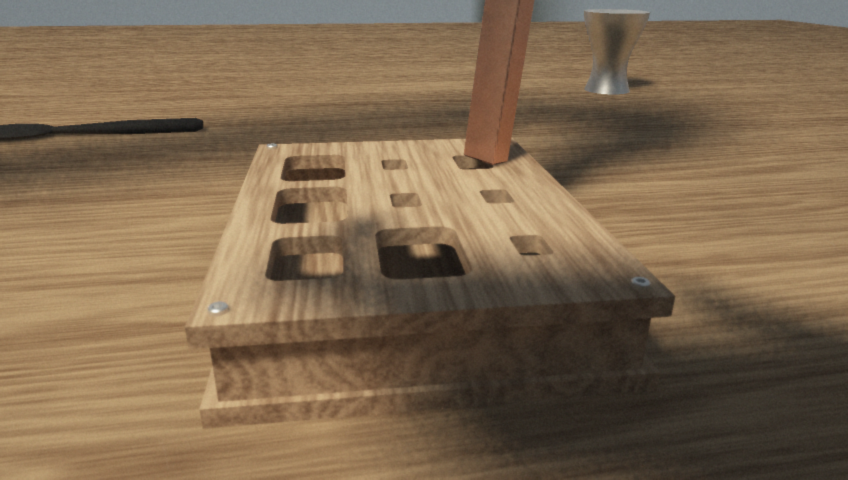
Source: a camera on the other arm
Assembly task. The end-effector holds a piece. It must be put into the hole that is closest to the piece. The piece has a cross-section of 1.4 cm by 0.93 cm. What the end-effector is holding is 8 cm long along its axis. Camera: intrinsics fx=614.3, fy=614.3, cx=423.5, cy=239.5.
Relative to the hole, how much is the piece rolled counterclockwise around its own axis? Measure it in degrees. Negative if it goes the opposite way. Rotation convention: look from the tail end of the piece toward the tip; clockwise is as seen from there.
+40
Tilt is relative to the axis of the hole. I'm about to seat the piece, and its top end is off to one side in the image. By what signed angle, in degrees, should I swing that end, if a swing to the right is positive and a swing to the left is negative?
-6°
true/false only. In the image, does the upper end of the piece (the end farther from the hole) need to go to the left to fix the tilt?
true
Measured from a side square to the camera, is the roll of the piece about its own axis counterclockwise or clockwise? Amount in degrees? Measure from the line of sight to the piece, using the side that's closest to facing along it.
clockwise, 35°
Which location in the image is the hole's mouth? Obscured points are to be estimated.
(472, 161)
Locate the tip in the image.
(485, 159)
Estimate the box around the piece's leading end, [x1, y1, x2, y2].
[464, 153, 505, 164]
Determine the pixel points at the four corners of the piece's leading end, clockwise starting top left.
(464, 155), (478, 153), (505, 162), (492, 164)
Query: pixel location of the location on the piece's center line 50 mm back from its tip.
(507, 13)
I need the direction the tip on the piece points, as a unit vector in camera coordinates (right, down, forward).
[-0.11, 0.92, 0.37]
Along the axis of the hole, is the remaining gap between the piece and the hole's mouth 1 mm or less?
yes
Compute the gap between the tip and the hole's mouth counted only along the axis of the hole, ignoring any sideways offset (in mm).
0.9 mm
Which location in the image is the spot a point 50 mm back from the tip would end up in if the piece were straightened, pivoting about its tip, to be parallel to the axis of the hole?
(492, 12)
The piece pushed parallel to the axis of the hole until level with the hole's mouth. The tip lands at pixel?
(485, 161)
